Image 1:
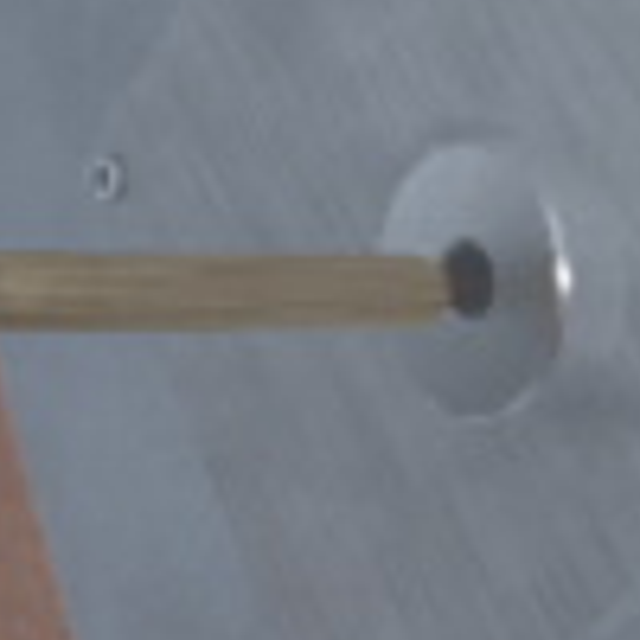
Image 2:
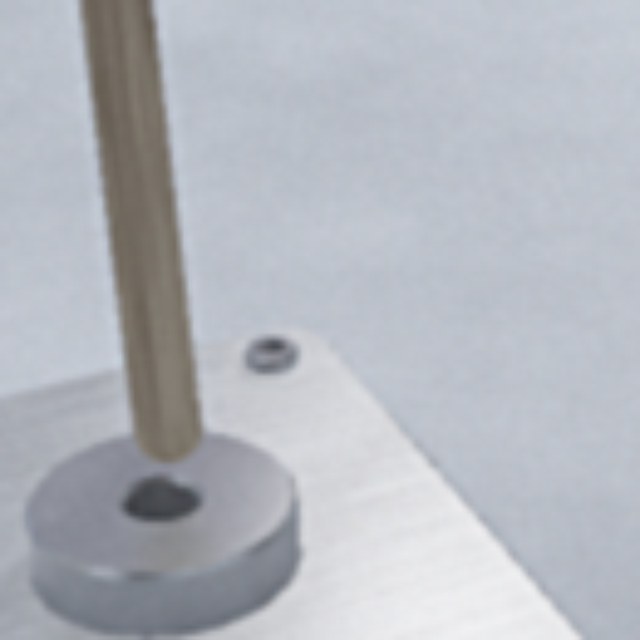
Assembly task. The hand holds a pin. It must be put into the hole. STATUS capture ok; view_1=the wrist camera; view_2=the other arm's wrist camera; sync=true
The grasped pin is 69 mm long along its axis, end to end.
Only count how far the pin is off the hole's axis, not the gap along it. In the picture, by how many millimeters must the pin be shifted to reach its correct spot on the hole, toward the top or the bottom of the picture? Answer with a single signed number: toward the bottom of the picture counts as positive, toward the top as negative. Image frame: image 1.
-0.6 mm
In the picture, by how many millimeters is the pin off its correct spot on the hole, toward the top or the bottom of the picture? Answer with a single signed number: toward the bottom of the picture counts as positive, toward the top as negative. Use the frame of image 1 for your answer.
+0.6 mm
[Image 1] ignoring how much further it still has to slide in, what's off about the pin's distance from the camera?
it's too close
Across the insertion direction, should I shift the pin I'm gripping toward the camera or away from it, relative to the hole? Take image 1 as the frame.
I should shift it away from the camera.
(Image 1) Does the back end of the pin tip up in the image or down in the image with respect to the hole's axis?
Up
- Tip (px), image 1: [441, 291]
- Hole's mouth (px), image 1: [463, 281]
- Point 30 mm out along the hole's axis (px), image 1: [70, 300]
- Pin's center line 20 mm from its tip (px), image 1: [180, 291]
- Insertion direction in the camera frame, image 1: [0.91, -0.04, 0.42]
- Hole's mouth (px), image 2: [161, 498]
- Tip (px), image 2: [171, 458]
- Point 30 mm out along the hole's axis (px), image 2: [133, 114]
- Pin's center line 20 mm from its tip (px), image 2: [140, 204]
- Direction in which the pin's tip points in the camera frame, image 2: [0.03, 0.89, 0.46]
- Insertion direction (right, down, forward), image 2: [-0.02, 0.88, 0.47]
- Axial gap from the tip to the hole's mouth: 2.7 mm
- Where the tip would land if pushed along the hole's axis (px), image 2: [173, 491]
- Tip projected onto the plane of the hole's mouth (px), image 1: [474, 289]
